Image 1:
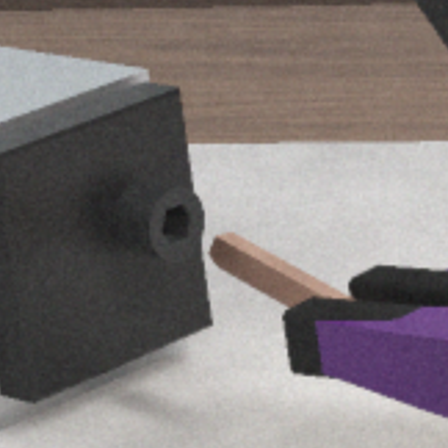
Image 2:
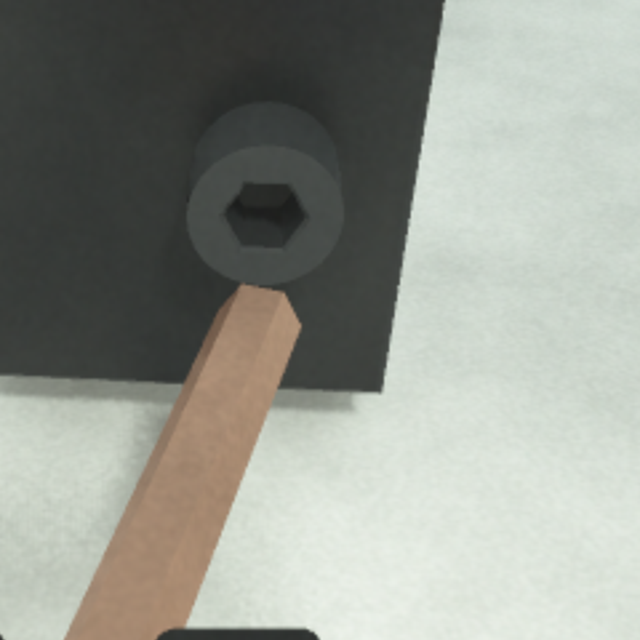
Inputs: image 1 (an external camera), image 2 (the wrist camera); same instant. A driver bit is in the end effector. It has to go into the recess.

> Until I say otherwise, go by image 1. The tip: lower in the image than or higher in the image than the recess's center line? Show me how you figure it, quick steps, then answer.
Tip at (223, 248), recess at (177, 224)
Gap along the axis ≈ 10.5 mm
Pushed straight in, it lands at (178, 240)
Its miss has a component of 14.7 px down in the image
Scale that way ≈ 6.06 px/mm
Offset = 14.7 / 6.06 = 2.4 mm
=> lower
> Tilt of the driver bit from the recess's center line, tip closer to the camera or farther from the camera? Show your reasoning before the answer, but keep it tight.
Tip at (223, 248)
20 mm back along its center line: (287, 284)
If it were straight, that would be at (310, 265)
The difference has a component of 16.0 px closer to the camera
At about 4.34 px/mm, that's 16.0 / 4.34 = 3.7 mm
Its tail end leans asin(3.7 / 20) = 11° that way, so its tip points farther from the camera
=> farther
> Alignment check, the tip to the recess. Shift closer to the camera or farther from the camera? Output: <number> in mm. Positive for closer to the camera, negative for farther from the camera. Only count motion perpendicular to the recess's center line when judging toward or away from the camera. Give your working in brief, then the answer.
Image 1: tip at (223, 248), recess at (177, 224)
Image 2: tip at (261, 314), recess at (264, 218)
Let g be the gap along the axis, d the offset away from image 1's camera, and s the offset downward in image 1
s ≈ 2.4 mm
In image 1 it looks 8.0 mm out along the axis: 0.7 g + 0.72 d = 8.0
In image 2 it looks -0.4 mm across the axis (right is positive): 0.87 d - 0.5 s = -0.4
Solving: g = 10.5 mm, d = 0.9 mm
=> 0.9
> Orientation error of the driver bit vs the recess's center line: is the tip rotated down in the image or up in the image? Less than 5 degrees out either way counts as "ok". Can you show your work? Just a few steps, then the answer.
Tip at (223, 248)
20 mm back along its center line: (287, 284)
If it were straight, that would be at (310, 265)
The difference has a component of 22.9 px down in the image
At about 6.26 px/mm, that's 22.9 / 6.26 = 3.7 mm
Its tail end leans asin(3.7 / 20) = 11° that way, so its tip points up in the image
=> up
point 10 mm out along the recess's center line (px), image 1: (219, 232)
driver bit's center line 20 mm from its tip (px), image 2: (183, 496)
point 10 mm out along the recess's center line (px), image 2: (265, 281)
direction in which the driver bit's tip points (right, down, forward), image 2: [0.35, -0.64, 0.68]
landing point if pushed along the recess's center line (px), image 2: (260, 246)
